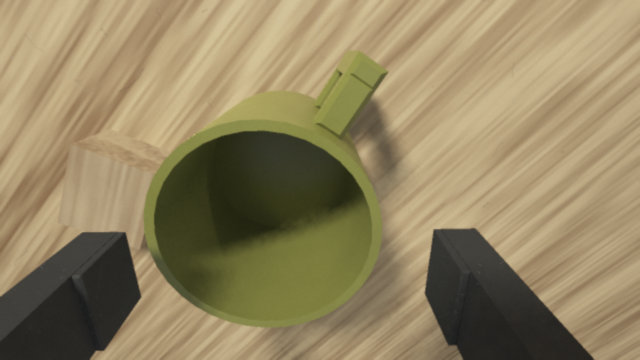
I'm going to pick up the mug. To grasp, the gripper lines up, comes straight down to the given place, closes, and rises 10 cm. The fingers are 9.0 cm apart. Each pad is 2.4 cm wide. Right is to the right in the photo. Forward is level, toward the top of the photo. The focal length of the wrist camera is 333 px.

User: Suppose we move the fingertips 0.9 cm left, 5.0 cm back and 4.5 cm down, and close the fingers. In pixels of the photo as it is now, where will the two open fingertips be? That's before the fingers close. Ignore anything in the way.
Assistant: [183, 295] and [369, 293]

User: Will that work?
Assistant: No

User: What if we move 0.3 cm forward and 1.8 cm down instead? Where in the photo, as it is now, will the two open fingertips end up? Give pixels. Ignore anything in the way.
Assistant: [158, 227] and [413, 225]

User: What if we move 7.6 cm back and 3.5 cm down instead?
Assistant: [202, 351] and [386, 348]
